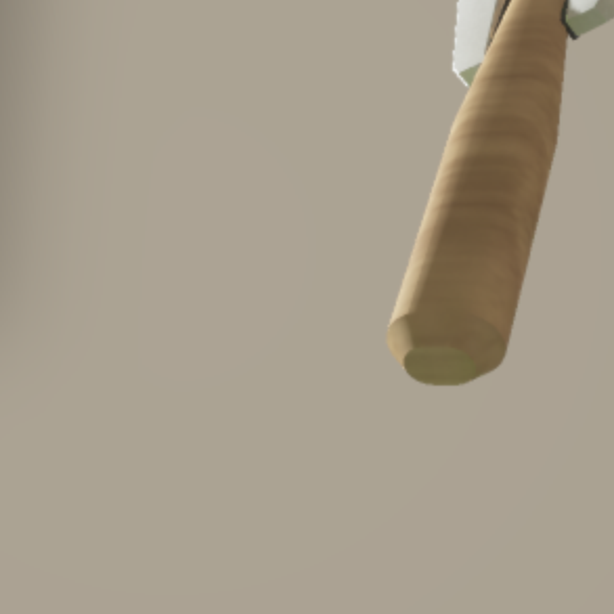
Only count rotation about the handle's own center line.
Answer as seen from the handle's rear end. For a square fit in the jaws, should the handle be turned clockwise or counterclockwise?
clockwise
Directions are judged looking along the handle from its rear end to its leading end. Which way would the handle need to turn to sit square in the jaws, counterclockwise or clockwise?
clockwise
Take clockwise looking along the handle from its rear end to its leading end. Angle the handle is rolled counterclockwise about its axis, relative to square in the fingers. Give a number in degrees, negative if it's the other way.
+26
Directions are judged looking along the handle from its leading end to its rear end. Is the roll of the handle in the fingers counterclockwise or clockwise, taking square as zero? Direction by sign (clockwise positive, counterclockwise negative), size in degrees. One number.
+26
